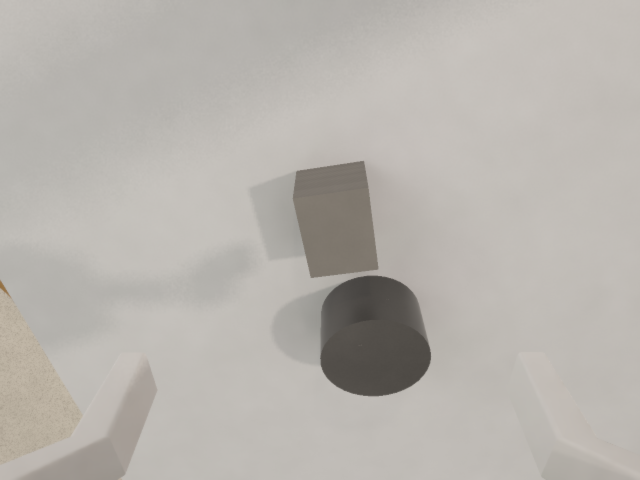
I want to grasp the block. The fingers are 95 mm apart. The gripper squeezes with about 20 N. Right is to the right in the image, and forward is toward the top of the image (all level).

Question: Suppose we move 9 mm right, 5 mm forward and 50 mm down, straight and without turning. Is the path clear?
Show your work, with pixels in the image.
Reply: Path of the gripper's tip: [330, 372] to [357, 250]
Height above the table: 106 mm to 56 mm
Nothing is in the way.
Answer: Yes.
